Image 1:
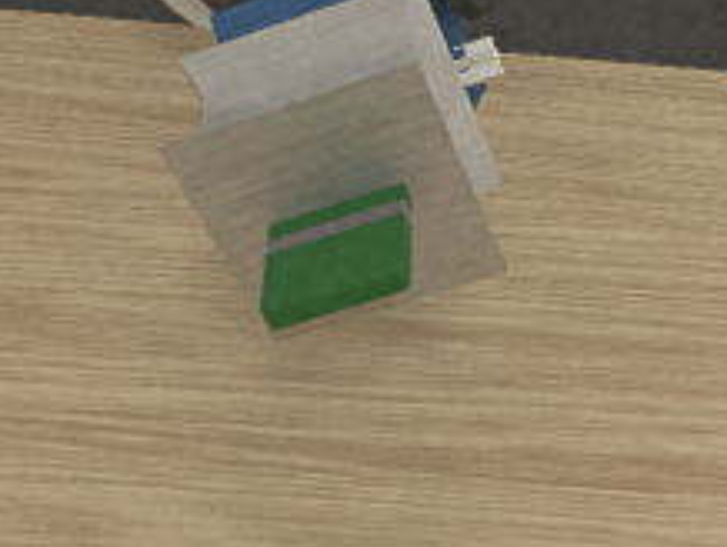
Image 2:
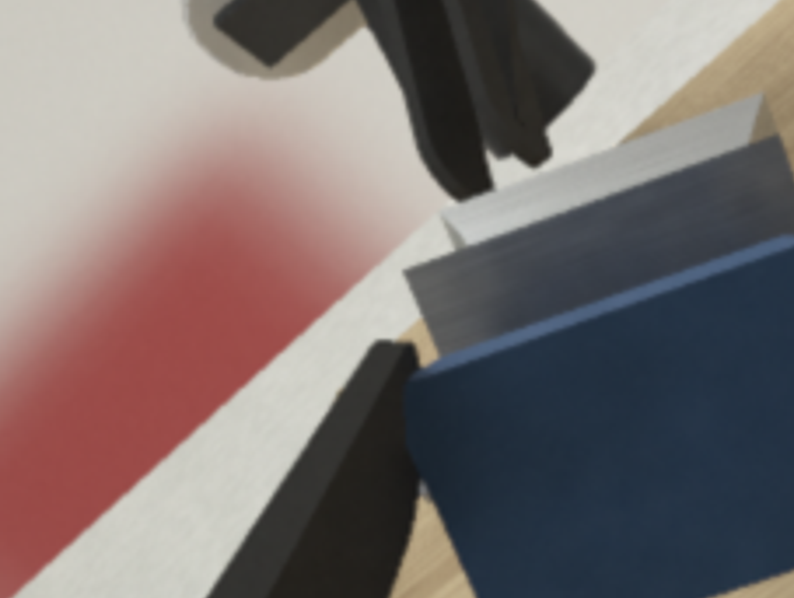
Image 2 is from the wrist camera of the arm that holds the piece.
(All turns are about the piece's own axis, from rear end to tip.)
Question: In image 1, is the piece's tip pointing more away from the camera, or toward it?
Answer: Toward

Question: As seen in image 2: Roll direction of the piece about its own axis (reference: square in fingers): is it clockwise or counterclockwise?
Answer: Counterclockwise

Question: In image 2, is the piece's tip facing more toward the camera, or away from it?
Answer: Away
